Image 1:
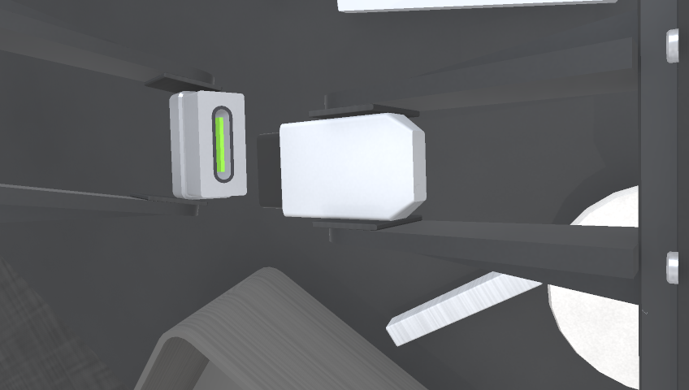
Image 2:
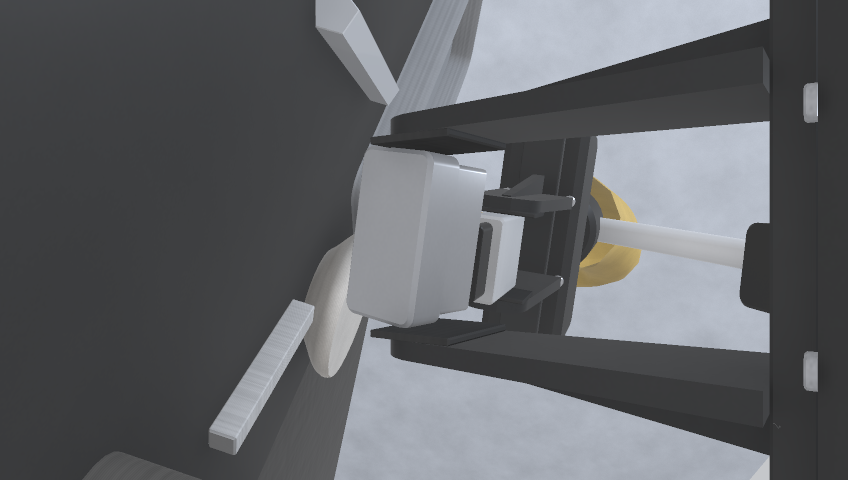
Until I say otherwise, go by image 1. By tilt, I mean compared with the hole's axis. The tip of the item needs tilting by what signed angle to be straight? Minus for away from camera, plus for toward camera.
-17°
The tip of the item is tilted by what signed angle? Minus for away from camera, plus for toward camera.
+17°
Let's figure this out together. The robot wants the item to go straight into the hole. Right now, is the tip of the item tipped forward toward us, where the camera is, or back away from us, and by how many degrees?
Forward toward us, 17 degrees.
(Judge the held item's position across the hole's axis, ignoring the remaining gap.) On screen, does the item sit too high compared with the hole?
No
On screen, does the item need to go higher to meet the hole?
Yes
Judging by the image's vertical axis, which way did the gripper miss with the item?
Down
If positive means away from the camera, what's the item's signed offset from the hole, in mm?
+4.0 mm
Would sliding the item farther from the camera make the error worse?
Yes
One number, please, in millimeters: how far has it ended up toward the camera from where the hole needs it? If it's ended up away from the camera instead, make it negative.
-4.0 mm
